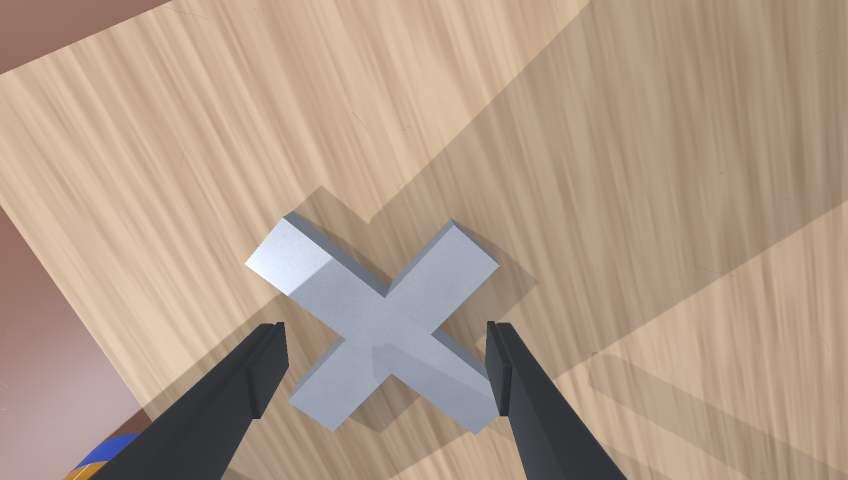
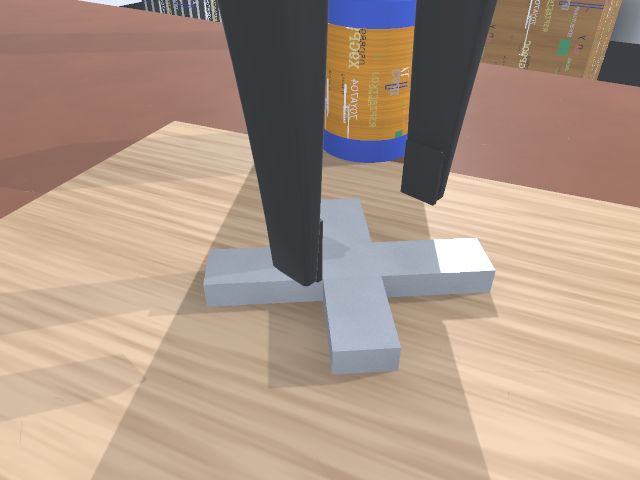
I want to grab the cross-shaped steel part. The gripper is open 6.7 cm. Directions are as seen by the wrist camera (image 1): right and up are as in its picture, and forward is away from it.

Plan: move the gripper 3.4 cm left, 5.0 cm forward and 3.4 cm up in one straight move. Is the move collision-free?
No.

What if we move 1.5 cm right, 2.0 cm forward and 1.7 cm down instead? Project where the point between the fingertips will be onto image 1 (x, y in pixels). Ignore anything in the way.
[429, 371]
